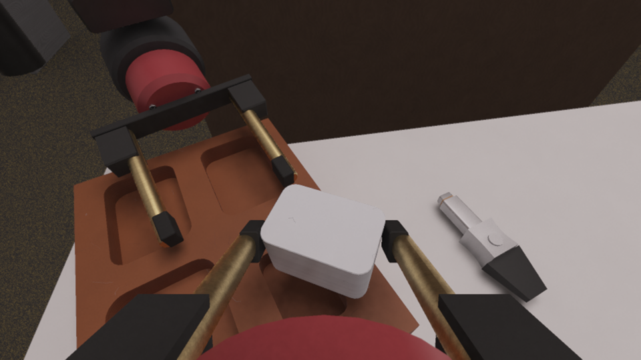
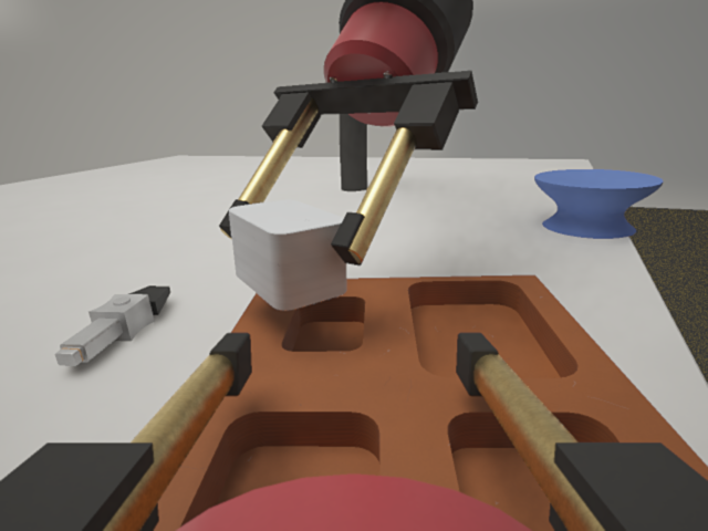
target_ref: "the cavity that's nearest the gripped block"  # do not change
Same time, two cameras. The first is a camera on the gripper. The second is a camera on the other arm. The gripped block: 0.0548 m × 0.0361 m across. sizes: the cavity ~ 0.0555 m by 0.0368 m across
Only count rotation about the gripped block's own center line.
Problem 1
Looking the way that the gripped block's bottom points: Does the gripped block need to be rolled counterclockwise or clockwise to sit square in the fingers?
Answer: Counterclockwise
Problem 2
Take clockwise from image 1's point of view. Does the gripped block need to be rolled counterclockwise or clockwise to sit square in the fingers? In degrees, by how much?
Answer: Counterclockwise, 21°
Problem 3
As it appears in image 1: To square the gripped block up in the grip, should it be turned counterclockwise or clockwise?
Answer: Counterclockwise
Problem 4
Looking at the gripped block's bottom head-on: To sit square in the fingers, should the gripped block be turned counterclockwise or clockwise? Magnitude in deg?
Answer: Clockwise, 21°
